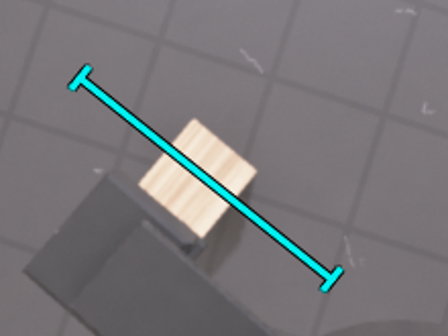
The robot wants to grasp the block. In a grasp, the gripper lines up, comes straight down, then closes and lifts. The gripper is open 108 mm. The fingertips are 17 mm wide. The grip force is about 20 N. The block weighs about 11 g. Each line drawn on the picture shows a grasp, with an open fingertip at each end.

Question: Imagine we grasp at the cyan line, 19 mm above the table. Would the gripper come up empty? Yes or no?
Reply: No
